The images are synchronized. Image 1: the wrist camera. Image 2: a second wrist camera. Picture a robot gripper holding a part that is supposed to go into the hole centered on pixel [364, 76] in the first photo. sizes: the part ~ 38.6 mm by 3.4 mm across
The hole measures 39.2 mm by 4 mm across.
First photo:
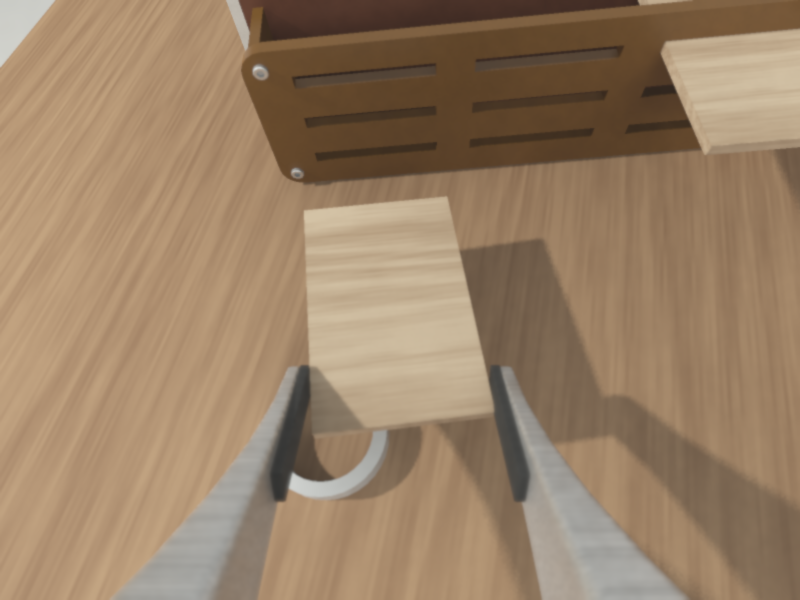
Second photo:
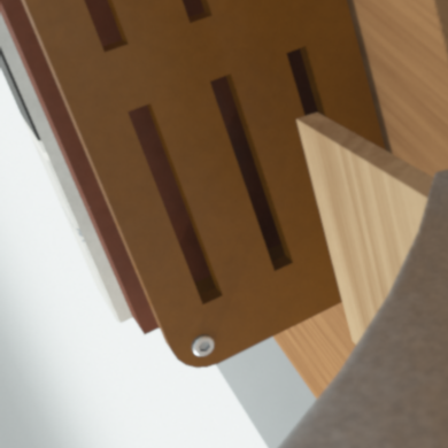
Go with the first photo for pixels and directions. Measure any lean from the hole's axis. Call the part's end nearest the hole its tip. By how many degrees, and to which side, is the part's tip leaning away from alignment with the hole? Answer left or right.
4 degrees, left

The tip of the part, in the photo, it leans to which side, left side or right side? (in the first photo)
left

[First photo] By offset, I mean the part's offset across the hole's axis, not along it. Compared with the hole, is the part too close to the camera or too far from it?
Too far

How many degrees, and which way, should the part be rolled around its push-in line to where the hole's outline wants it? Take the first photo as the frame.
4° counterclockwise.

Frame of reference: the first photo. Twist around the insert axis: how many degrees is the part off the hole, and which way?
4°, clockwise

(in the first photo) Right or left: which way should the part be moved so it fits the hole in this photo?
left

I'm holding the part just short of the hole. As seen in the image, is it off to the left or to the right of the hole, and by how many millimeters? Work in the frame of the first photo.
To the right, 1.9 mm

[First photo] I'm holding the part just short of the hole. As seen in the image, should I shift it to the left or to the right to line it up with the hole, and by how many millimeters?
To the left, 1.9 mm

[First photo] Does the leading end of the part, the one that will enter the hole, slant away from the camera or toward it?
away
